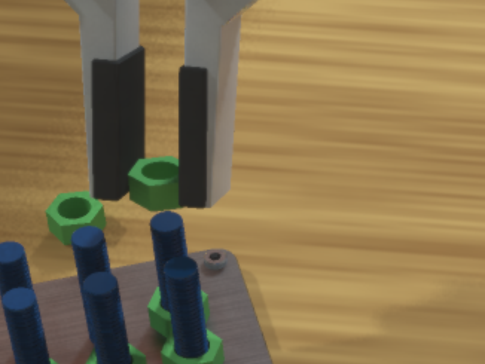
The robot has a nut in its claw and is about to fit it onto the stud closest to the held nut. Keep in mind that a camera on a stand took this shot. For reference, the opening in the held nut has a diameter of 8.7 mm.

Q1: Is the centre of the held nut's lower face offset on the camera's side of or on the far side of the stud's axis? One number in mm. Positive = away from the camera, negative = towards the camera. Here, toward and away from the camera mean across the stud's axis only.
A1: -2.8

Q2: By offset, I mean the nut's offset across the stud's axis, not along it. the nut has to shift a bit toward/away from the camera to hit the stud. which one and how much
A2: away, 2.8 mm

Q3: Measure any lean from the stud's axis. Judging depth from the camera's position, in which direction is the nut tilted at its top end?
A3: Away from the camera's position

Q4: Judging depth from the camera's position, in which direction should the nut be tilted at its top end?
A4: Toward the camera's position
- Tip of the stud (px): (166,221)
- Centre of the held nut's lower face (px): (162,197)
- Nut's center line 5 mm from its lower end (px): (160,177)
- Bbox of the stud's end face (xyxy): [149, 210, 182, 232]
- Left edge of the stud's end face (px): (149,223)
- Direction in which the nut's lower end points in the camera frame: [-0.03, 0.78, 0.63]
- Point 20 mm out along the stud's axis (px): (156,152)
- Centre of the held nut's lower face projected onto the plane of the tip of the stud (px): (166,229)
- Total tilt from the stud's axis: 11°
